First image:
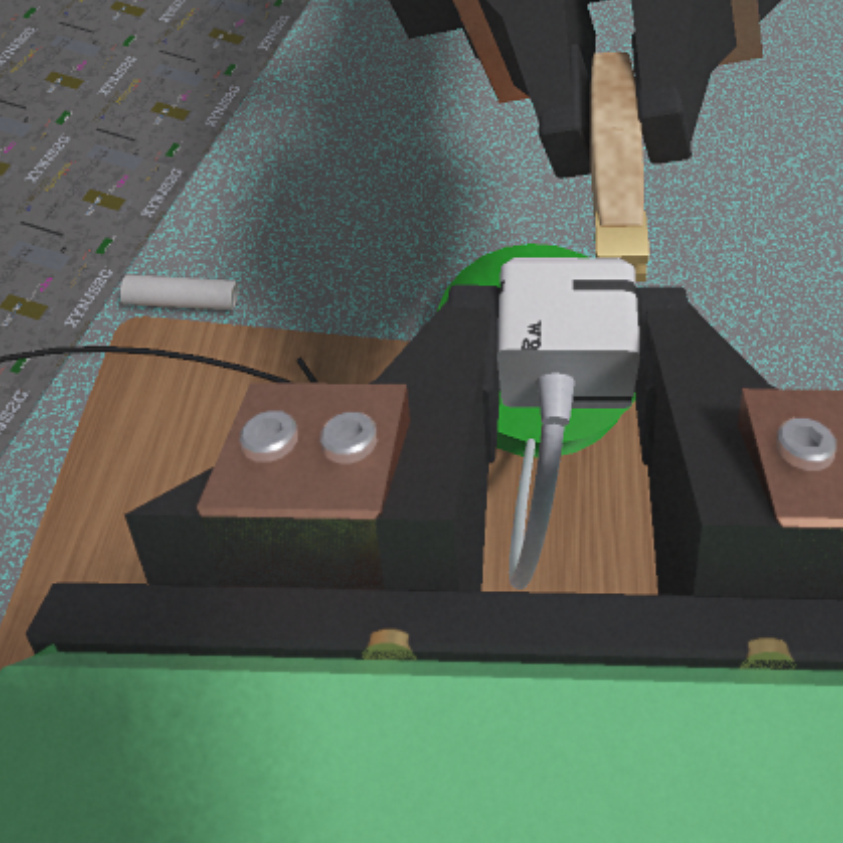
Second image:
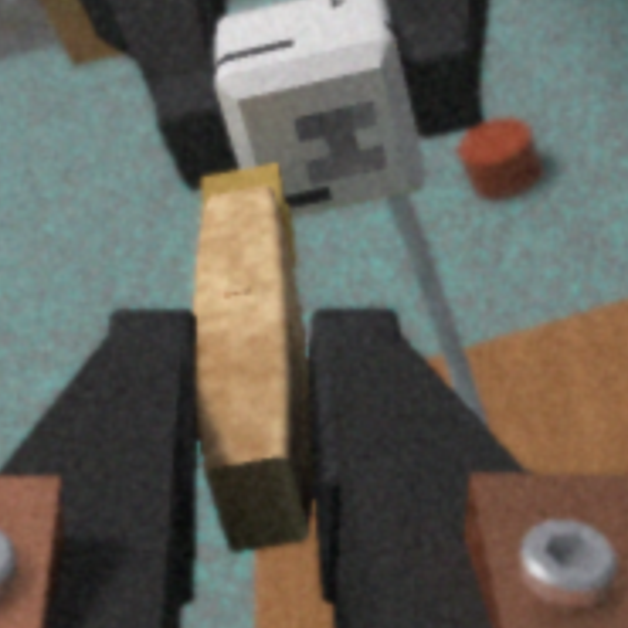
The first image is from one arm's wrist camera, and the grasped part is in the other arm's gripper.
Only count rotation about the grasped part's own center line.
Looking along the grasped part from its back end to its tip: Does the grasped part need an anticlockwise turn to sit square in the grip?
No
